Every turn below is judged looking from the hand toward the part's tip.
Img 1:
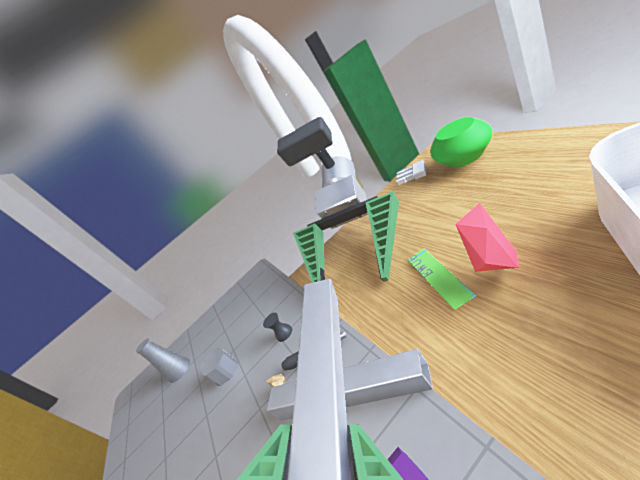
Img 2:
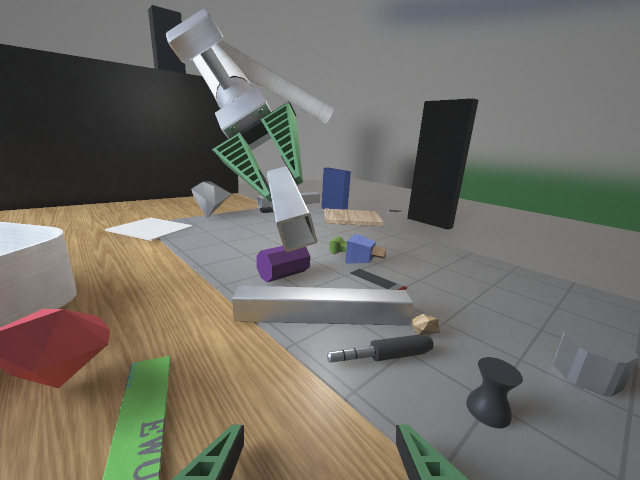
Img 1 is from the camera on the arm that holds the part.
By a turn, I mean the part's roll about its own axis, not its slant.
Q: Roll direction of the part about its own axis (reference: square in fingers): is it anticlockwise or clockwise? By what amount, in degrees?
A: Anticlockwise, 16°
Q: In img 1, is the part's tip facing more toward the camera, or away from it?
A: Away
